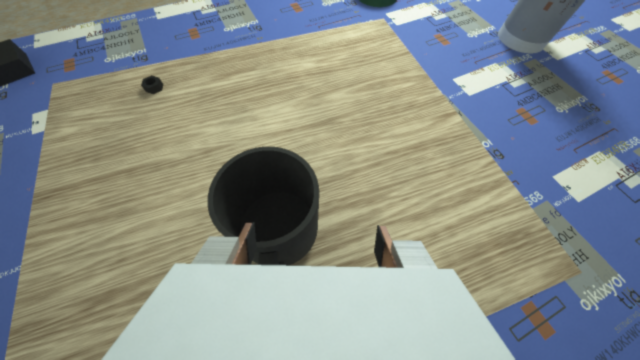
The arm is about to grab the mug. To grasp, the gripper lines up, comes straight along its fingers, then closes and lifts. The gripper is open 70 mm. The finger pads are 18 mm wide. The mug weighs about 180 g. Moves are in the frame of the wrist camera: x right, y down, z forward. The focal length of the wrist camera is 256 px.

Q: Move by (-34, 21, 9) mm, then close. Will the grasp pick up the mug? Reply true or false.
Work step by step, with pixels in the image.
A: Open fingertips: (204, 266) and (317, 268)
Their height above the table: 64 mm
Way in: clear.
The fingers overlap it by 11 mm from their tips.
Width at the pads: 12 mm
Once gripped, the pads press on it head-on.
Weight: about 180 g
Center of mass: (273, 221)
The pads can hold that.
Answer: true

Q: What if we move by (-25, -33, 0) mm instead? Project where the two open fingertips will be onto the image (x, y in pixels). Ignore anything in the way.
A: (212, 180) and (333, 183)

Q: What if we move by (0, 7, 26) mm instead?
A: (264, 237) and (367, 239)
